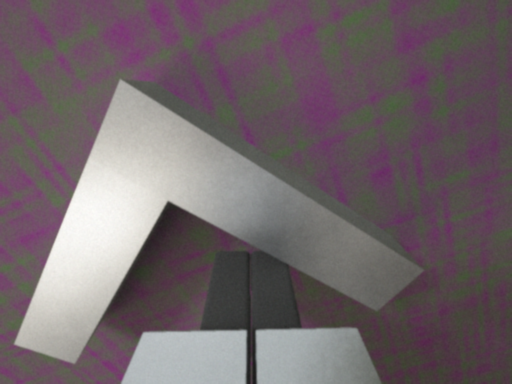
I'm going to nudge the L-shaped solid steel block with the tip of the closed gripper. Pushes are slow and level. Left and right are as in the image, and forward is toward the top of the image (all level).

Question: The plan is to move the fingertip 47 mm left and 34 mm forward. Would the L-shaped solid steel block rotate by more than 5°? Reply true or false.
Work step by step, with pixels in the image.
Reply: The push goes from (250, 269) to (103, 188).
In the image, it goes mostly left.
The center of mass is at (191, 231).
The push's line passes through the center of mass.
Pushing left, through the center of mass, slides it with almost no turn.
Answer: false
